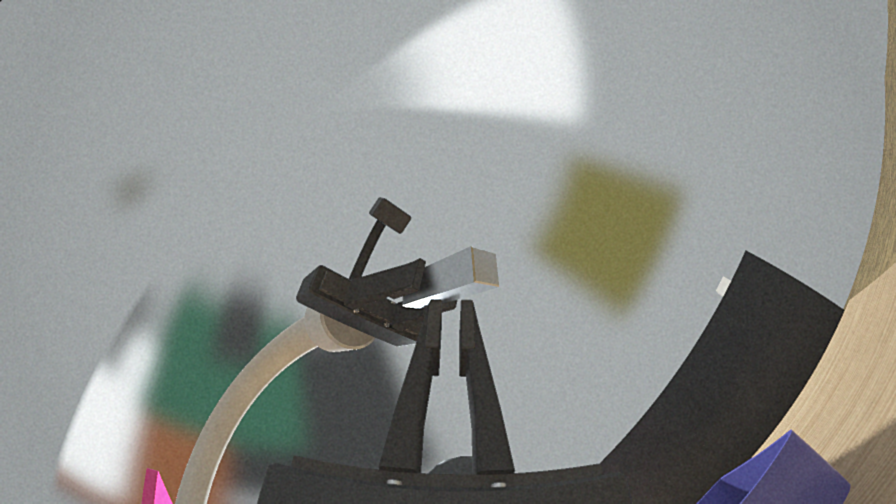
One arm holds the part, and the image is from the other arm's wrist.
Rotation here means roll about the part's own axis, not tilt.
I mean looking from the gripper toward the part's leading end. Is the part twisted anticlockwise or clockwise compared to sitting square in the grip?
clockwise
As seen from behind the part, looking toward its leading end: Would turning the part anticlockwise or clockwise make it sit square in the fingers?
anticlockwise
